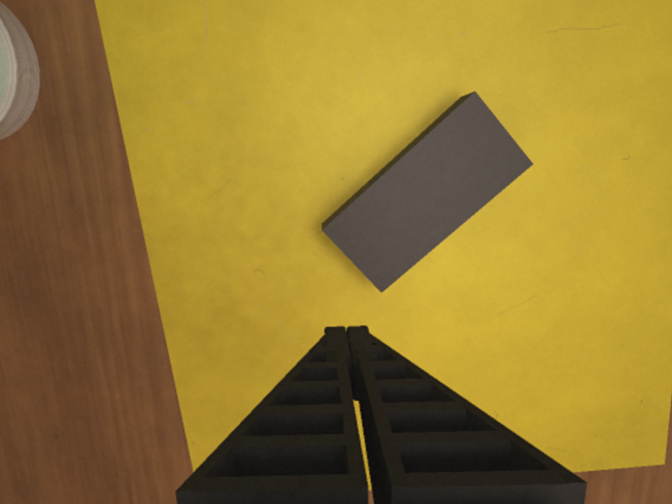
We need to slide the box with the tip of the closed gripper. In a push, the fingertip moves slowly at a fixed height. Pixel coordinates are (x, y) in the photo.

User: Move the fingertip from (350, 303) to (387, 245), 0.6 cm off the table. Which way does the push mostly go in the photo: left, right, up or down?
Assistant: up

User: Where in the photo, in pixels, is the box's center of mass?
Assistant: (420, 195)

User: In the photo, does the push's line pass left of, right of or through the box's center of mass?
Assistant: Through it

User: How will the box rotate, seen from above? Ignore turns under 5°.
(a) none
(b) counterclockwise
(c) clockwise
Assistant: a
